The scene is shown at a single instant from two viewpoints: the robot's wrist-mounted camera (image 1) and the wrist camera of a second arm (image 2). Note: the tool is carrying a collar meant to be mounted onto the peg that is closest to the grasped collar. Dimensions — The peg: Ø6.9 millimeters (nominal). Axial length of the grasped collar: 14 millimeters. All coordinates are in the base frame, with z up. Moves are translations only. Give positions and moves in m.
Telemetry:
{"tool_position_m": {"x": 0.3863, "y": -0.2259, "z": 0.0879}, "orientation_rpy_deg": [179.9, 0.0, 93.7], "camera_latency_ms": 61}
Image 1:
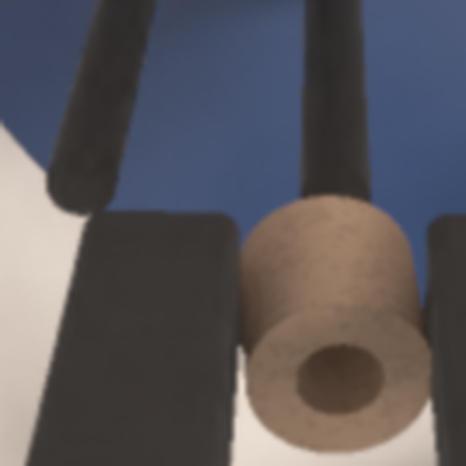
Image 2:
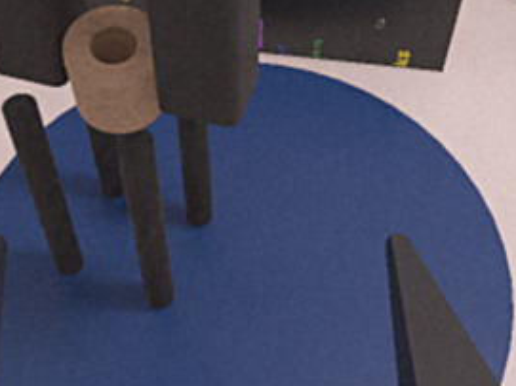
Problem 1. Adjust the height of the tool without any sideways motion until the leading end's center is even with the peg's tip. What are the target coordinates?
{"x": 0.3863, "y": -0.2259, "z": 0.0774}

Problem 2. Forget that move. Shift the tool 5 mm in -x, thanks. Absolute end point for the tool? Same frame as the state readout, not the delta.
{"x": 0.3813, "y": -0.2259, "z": 0.0879}
